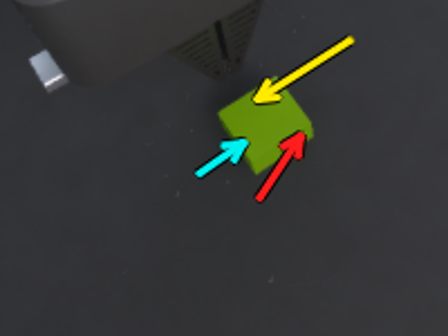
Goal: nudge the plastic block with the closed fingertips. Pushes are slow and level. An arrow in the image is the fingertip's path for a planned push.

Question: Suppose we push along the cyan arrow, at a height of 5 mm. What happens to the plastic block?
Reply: It slides along with almost no turn.
